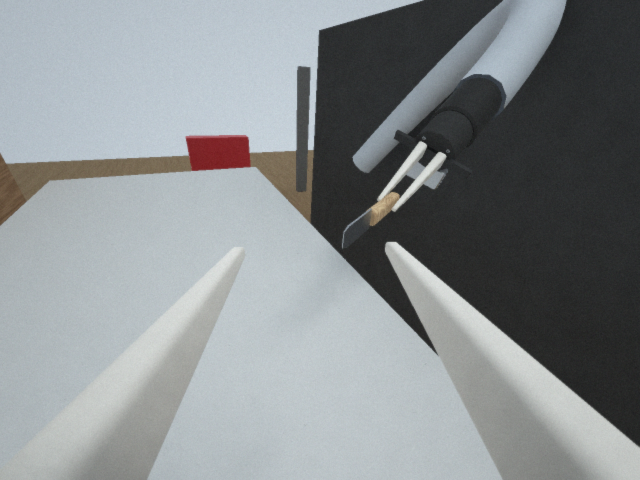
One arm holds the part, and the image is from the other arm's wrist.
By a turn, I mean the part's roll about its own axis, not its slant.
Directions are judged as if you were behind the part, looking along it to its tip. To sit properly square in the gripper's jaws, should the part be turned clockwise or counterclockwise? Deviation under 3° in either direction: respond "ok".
Counterclockwise
